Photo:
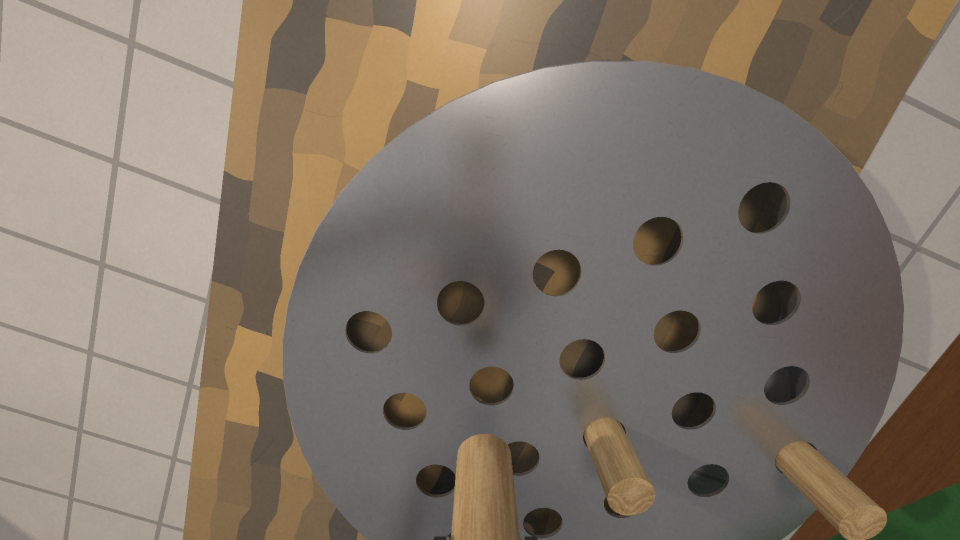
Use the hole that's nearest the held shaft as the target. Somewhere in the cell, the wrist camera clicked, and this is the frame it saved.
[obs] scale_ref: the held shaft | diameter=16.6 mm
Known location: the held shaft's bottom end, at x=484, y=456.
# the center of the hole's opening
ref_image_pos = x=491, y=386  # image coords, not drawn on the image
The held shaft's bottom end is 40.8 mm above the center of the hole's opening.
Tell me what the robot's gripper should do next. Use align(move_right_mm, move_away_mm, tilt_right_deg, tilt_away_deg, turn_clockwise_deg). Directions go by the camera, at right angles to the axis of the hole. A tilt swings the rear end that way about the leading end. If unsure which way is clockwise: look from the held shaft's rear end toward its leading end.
align(3.4, 2.1, 0, 0, 0)
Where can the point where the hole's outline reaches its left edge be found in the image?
x=469, y=386
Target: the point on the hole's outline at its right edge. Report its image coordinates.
x=513, y=385
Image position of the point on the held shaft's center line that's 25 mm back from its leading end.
x=485, y=531
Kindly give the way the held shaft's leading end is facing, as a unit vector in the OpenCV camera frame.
[0.00, -0.29, 0.96]
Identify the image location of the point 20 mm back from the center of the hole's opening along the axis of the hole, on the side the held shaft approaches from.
x=493, y=418
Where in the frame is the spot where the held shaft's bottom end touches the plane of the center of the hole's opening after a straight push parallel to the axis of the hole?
x=483, y=382
